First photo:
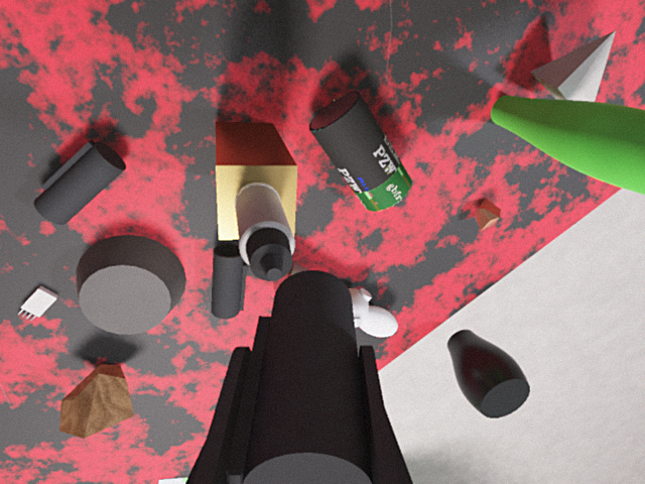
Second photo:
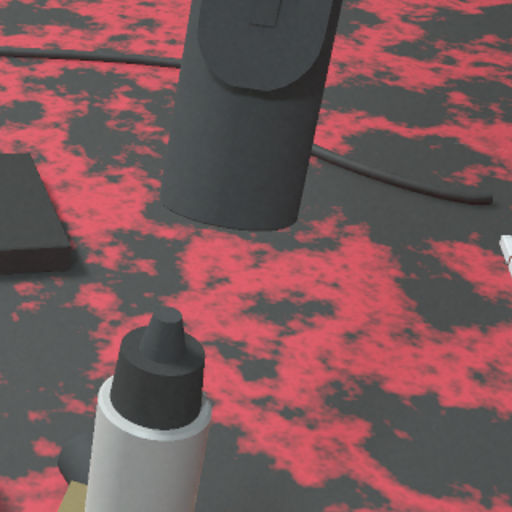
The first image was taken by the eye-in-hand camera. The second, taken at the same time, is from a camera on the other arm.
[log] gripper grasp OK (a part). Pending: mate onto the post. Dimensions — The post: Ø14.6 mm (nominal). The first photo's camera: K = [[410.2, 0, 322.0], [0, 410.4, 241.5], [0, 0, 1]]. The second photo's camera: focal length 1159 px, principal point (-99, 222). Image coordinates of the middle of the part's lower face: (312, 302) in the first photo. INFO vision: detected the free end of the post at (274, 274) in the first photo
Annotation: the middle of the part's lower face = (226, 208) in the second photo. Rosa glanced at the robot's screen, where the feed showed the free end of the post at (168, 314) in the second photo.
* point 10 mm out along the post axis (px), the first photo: (278, 294)
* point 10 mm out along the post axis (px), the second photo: (176, 260)
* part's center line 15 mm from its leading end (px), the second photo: (246, 103)
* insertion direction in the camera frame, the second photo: [0.00, 0.86, 0.52]
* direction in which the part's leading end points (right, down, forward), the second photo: [-0.08, 0.94, 0.33]
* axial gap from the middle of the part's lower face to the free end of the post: 23.8 mm
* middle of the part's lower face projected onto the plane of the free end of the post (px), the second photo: (203, 346)
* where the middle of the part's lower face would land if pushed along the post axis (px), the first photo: (295, 253)
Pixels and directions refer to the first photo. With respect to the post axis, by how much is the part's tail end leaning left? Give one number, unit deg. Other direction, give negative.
13
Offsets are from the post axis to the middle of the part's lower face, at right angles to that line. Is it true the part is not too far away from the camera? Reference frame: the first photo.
Yes
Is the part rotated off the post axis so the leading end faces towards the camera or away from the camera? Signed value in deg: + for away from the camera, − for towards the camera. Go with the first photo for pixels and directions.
3
